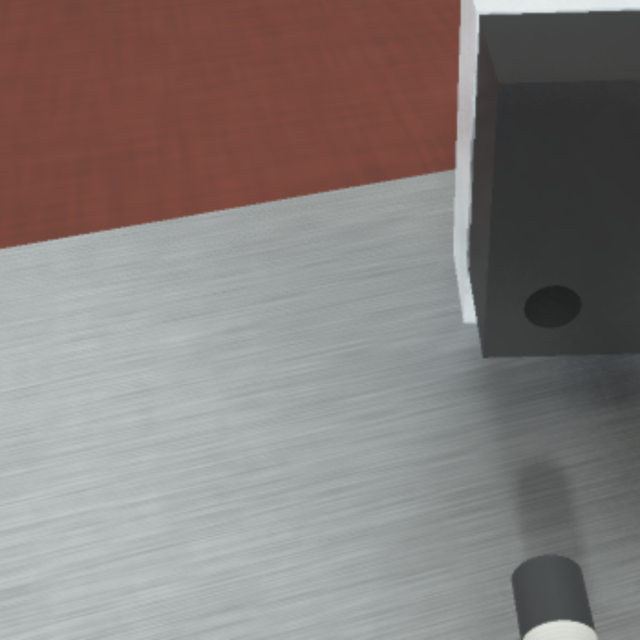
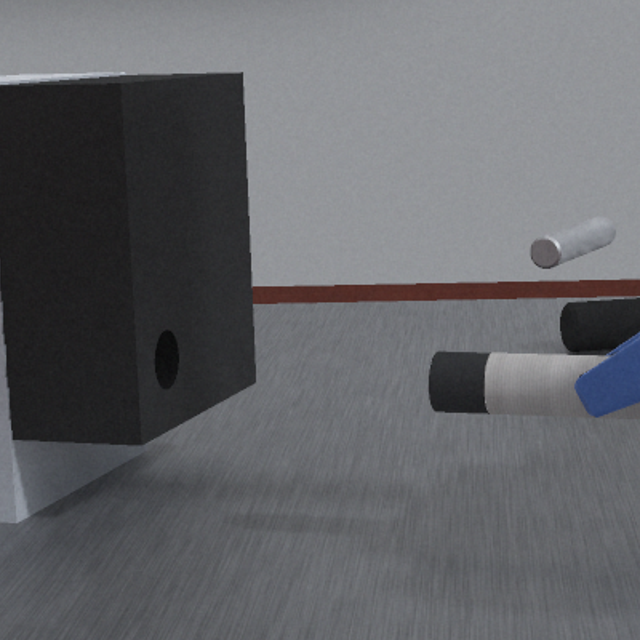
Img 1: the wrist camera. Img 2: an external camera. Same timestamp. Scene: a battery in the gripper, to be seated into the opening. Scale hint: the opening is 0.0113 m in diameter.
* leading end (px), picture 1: [546, 574]
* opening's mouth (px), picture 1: [552, 307]
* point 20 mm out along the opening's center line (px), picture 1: [573, 385]
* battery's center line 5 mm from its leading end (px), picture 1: [552, 607]
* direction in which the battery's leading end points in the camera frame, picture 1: [-0.01, -0.50, 0.86]
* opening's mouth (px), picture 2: [167, 359]
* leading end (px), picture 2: [435, 381]
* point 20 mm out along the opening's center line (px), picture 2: [266, 362]
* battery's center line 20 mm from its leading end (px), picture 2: [549, 385]
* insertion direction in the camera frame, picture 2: [-0.95, -0.04, 0.30]
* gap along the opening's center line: 55 mm
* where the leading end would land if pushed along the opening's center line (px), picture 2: [142, 372]
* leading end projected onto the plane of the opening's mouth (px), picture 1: [495, 309]

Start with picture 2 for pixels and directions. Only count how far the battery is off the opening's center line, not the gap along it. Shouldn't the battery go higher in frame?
Yes

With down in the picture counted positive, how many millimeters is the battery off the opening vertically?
2 mm

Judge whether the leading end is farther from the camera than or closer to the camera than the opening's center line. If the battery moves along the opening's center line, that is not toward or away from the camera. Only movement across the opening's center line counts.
closer

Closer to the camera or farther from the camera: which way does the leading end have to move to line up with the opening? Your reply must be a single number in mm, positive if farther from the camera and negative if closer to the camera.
11
